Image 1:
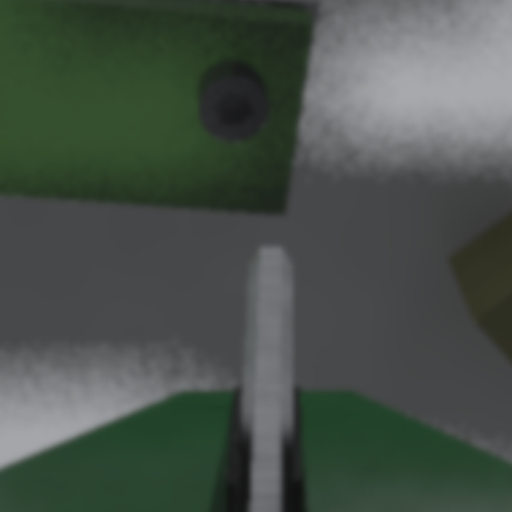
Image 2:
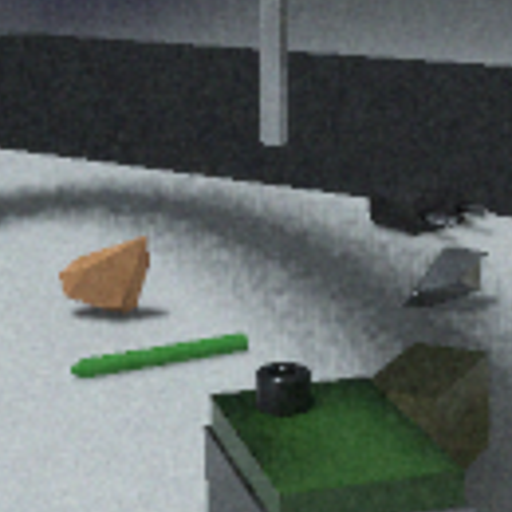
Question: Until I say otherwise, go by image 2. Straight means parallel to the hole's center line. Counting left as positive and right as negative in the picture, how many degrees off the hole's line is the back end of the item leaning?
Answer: -2°
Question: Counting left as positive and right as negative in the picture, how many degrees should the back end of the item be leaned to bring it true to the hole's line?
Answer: 2°
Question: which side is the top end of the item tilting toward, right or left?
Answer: right
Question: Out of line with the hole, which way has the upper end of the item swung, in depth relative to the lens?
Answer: Toward the lens
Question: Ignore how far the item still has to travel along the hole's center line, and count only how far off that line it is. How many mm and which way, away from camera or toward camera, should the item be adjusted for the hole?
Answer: 1 mm toward the camera.
